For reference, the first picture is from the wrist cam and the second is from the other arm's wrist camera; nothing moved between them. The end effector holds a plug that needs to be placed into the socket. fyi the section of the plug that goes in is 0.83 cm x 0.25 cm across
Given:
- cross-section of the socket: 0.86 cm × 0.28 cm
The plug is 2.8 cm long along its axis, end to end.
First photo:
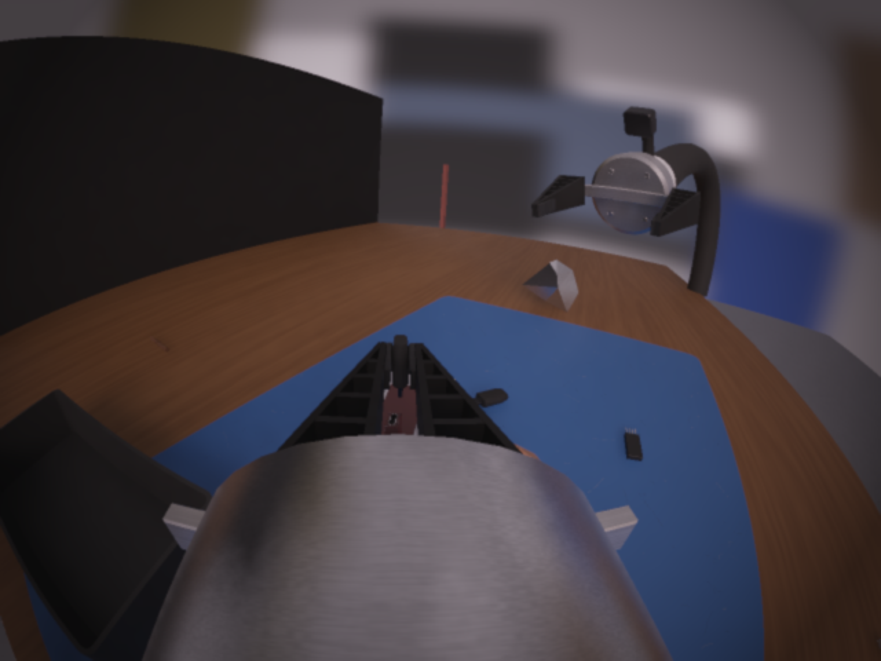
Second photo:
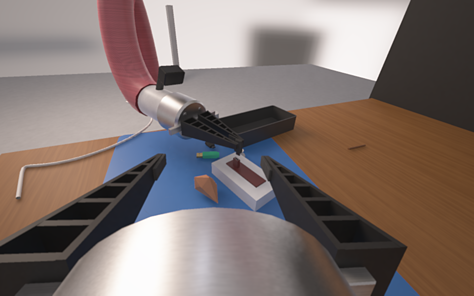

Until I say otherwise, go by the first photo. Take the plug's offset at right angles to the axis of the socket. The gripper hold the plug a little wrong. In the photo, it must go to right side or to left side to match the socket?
Left side
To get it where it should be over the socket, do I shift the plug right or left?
left
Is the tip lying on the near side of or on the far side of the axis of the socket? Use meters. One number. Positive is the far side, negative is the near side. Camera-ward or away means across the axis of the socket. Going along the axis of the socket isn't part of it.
0.0047
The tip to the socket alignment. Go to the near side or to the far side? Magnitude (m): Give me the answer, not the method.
near side, 0.0047 m
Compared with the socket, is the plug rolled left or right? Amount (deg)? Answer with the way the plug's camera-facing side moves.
Hard to tell from this view: somewhere between 9° left and 22° right. A closer look or another angle would help.
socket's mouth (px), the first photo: x=393, y=419
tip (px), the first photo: x=400, y=393
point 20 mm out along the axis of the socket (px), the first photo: x=392, y=384
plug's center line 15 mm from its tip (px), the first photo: x=400, y=366
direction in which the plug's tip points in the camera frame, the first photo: [-0.06, 0.92, 0.39]
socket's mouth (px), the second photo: x=236, y=158
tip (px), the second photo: x=237, y=154
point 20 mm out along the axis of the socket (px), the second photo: x=237, y=149
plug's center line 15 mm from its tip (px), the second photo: x=238, y=147
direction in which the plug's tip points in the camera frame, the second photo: [-0.04, 0.84, 0.55]
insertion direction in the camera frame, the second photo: [-0.04, 0.84, 0.55]
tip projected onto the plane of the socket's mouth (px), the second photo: x=237, y=160
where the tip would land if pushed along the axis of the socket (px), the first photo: x=400, y=413
